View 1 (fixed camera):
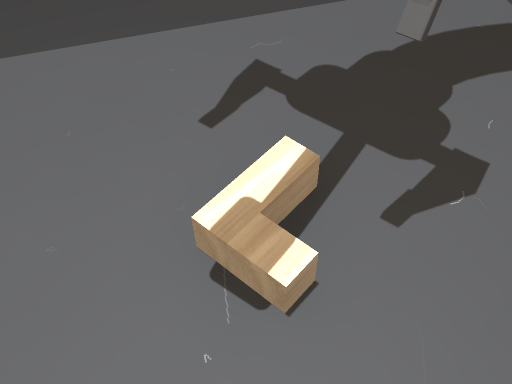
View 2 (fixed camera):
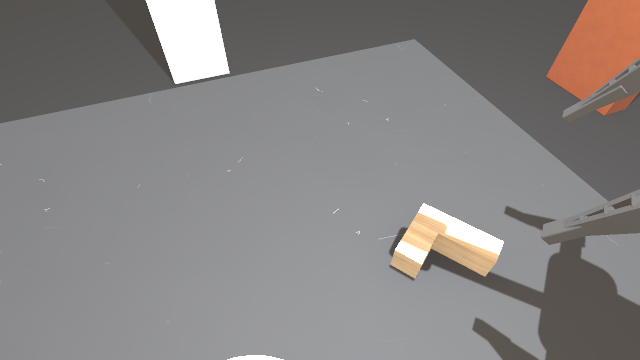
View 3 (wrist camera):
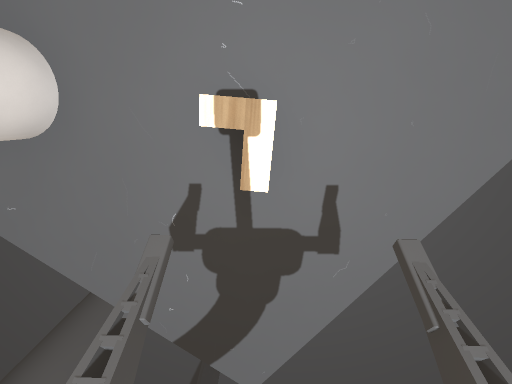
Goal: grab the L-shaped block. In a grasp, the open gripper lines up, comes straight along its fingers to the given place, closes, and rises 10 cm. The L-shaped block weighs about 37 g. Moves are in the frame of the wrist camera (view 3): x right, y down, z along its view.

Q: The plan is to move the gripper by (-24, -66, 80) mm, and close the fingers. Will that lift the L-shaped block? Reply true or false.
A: true
